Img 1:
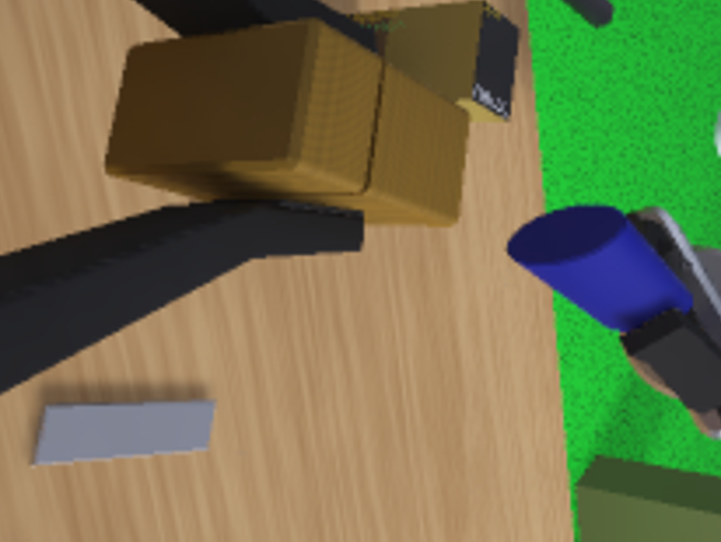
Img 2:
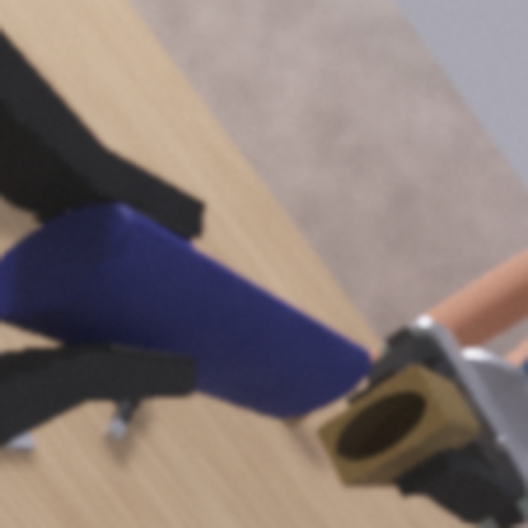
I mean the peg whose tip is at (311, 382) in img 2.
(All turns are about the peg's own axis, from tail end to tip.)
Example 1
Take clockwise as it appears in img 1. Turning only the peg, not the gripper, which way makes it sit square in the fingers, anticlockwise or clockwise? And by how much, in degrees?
anticlockwise, 18°
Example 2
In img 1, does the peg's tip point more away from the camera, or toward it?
toward
